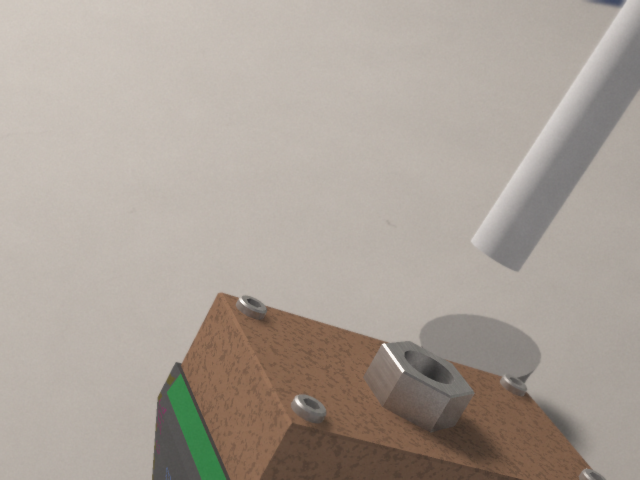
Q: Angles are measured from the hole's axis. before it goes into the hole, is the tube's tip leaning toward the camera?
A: yes
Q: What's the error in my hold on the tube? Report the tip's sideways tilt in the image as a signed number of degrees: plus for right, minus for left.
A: -3°
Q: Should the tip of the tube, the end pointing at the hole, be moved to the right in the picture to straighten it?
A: Yes
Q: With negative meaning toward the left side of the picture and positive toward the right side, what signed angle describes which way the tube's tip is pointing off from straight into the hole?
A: -3°
